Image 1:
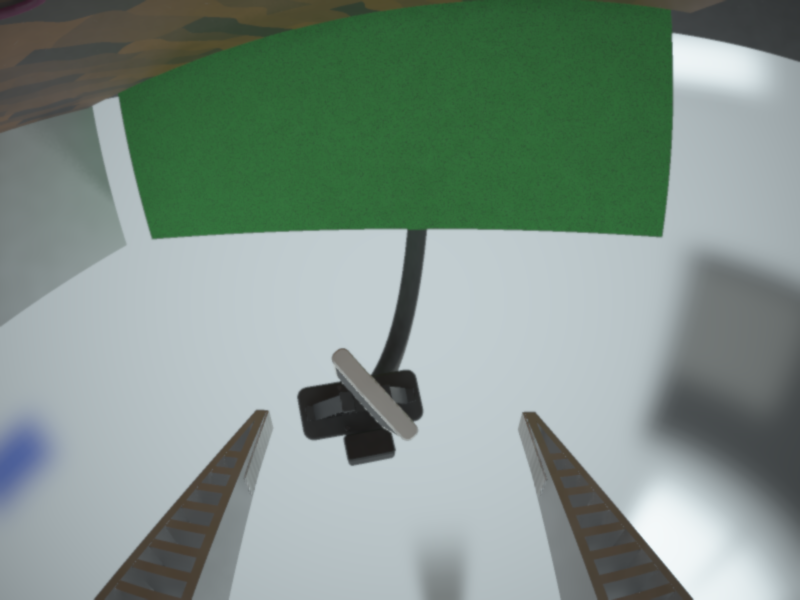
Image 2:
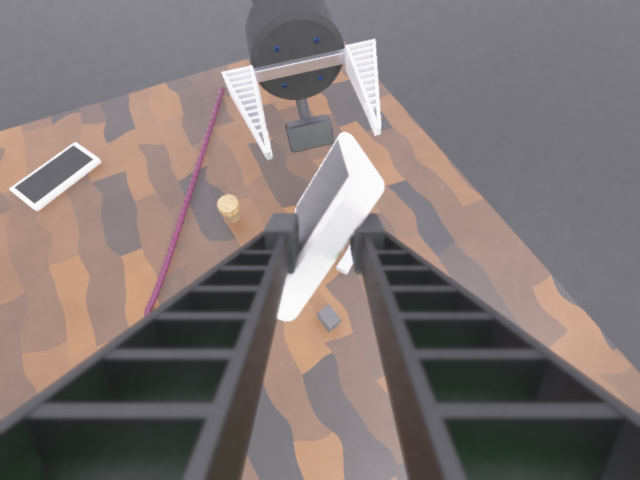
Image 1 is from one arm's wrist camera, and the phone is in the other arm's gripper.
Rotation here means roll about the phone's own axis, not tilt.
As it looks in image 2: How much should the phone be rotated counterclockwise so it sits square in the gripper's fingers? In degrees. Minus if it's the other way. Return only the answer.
31
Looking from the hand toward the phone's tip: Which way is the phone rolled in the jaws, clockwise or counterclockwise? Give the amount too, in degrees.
31° clockwise
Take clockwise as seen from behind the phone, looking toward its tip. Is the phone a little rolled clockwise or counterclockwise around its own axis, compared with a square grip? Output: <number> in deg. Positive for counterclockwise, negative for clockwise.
-31
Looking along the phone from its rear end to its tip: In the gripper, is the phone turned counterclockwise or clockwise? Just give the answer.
Clockwise
